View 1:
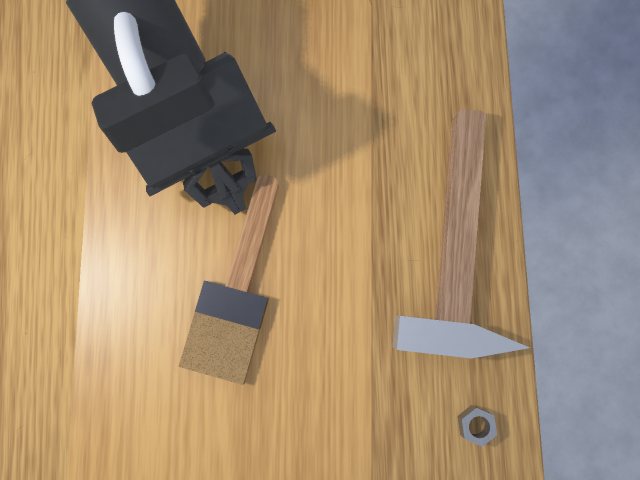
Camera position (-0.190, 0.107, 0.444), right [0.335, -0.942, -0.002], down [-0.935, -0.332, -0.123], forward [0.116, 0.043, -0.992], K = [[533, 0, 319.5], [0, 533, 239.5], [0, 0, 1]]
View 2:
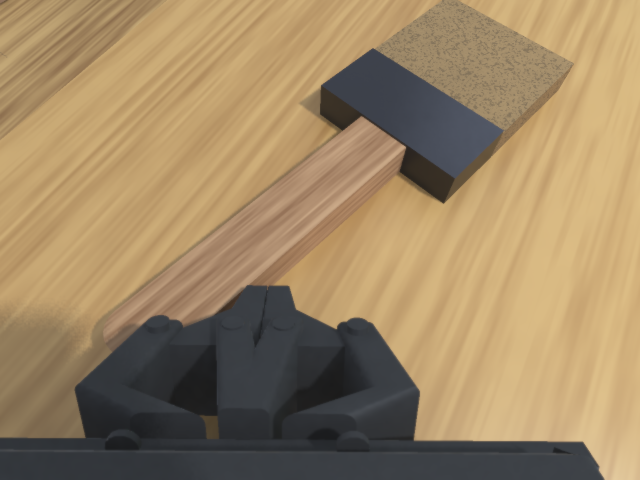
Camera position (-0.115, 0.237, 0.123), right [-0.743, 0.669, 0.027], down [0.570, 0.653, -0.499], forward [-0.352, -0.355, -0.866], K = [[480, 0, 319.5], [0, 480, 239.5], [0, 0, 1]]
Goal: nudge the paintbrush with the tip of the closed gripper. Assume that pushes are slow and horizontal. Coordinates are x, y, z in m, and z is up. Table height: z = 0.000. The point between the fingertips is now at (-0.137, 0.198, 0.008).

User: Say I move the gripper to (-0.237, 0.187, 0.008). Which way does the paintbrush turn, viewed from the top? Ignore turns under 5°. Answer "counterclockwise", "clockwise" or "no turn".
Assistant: counterclockwise

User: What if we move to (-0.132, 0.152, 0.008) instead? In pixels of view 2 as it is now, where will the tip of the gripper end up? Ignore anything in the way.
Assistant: (152, 212)

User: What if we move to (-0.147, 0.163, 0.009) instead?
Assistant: (217, 206)
